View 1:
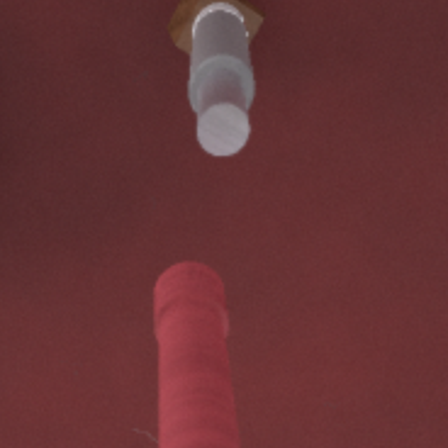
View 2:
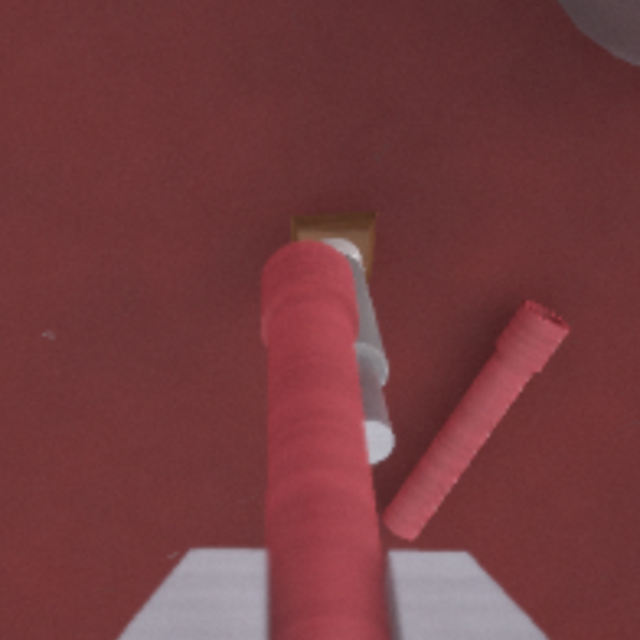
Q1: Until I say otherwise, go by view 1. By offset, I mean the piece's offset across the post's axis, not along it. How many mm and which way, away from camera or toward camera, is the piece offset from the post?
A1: 30.8 mm away from the camera.
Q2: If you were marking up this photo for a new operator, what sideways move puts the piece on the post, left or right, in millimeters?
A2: Right, 5.6 mm
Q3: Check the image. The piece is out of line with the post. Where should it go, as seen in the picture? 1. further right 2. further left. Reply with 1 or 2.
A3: 1
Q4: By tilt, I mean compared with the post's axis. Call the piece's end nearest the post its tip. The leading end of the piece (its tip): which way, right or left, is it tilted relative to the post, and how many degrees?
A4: Left, 3.3°
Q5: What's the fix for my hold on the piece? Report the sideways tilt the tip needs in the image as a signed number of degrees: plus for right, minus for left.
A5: 3.3°
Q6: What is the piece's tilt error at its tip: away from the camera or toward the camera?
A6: The tip is off by 2.7° away from the camera.
